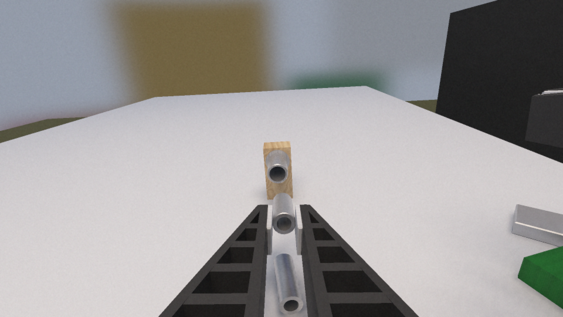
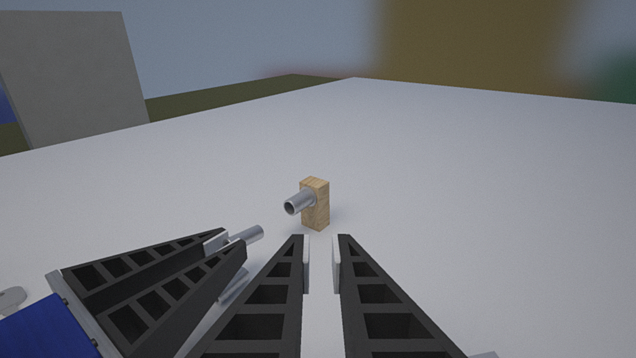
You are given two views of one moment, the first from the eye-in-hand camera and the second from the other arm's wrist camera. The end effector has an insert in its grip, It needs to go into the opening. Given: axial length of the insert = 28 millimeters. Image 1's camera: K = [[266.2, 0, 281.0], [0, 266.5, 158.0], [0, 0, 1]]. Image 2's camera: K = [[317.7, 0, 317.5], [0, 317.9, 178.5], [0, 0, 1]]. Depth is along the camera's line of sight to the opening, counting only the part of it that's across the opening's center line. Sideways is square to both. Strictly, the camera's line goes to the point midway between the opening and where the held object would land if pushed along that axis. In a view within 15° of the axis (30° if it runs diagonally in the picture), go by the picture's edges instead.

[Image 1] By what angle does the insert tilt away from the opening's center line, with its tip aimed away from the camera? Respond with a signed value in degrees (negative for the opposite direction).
9
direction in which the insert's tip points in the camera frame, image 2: [0.59, -0.22, 0.78]
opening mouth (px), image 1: [277, 174]
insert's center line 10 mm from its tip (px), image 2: [248, 236]
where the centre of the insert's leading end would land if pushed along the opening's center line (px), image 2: [291, 210]
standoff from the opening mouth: 35 mm
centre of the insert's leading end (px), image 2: [258, 231]
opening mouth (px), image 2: [289, 208]
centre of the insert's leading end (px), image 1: [282, 201]
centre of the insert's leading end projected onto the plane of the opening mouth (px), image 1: [281, 175]
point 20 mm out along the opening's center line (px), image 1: [277, 187]
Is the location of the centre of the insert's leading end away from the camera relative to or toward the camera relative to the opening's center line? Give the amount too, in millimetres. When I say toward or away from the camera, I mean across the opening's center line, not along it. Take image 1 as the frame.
away, 1 mm
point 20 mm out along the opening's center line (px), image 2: [271, 219]
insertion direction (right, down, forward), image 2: [0.61, -0.36, 0.70]
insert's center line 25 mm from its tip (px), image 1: [283, 221]
